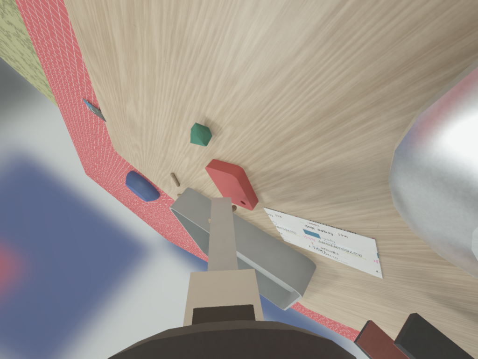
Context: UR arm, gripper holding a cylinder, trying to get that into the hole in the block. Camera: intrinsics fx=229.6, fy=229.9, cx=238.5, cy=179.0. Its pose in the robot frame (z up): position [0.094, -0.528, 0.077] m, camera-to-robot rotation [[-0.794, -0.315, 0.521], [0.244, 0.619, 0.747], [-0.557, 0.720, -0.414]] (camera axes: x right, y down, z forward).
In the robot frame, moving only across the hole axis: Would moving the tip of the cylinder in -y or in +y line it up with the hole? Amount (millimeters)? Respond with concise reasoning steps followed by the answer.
Move right ≈ 2.8 mm, along [-0.86, 0.51, 0.00]
Move away from the camera ≈ 3.8 mm, along [0.51, 0.86, 0.00]
y: 2.8 × 0.51 + 3.8 × 0.86 = 4.7 mm
Answer: +y, 4.7 mm

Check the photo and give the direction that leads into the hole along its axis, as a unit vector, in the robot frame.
[0.00, 0.00, -1.00]

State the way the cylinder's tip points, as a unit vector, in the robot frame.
[-0.06, 0.49, -0.87]
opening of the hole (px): [242, 202]
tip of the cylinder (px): [235, 206]
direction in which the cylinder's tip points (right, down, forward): [0.65, -0.30, 0.69]
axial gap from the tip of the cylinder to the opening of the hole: 7.7 mm
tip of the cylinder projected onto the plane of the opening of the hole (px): [241, 199]
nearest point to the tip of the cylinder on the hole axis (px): [237, 210]
